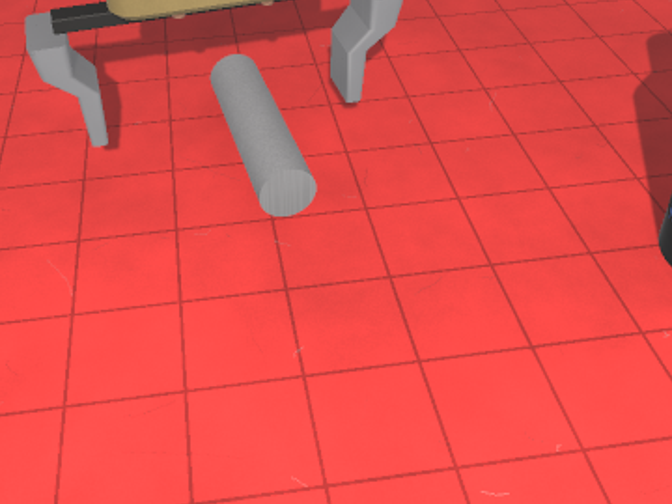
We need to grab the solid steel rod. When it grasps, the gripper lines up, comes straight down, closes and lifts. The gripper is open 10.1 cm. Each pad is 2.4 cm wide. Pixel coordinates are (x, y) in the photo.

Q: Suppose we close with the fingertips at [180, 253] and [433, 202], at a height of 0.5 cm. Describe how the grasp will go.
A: The fingers miss it, and close on air.
